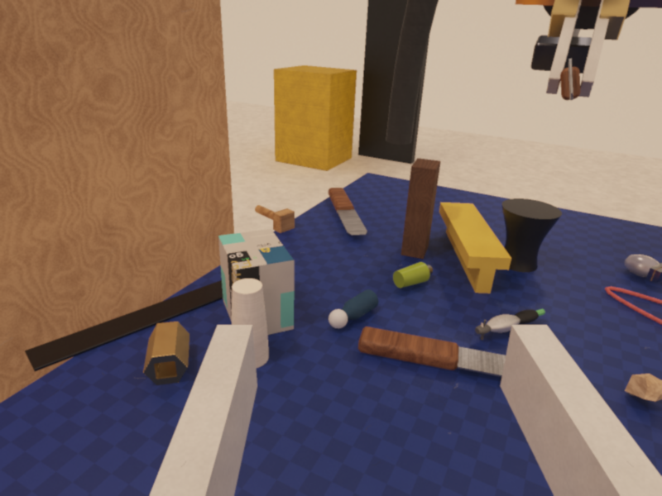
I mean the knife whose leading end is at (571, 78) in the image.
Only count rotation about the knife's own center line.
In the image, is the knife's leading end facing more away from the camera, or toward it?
toward
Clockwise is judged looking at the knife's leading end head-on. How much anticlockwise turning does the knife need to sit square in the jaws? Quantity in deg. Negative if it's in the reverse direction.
-16
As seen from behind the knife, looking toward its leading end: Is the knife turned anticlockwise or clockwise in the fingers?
clockwise
